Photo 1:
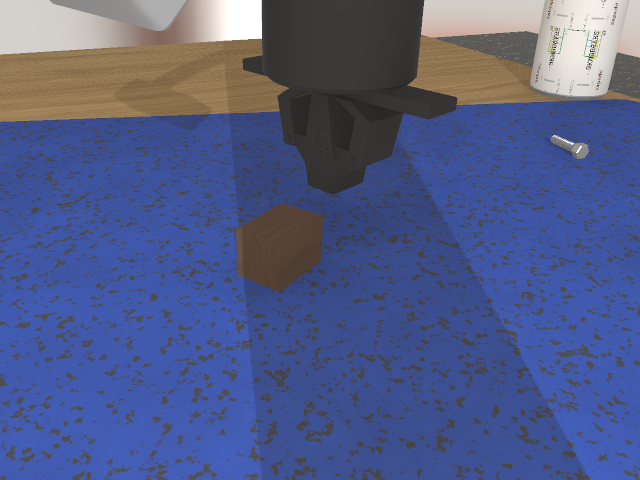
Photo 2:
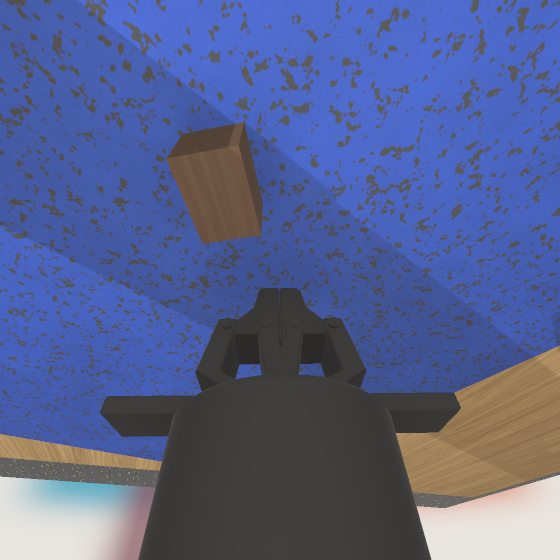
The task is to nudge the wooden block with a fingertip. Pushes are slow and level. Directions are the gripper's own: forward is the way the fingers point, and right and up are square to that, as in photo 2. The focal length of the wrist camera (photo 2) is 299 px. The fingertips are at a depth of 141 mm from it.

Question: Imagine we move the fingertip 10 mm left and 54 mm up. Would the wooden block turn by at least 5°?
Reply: Yes.

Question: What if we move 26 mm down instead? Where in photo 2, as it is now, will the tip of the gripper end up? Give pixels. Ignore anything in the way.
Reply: (279, 338)

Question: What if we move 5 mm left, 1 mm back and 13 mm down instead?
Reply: (268, 325)

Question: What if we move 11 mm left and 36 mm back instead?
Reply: (251, 376)

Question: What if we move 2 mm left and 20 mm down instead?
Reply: (275, 332)

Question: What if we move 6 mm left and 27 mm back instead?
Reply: (264, 356)
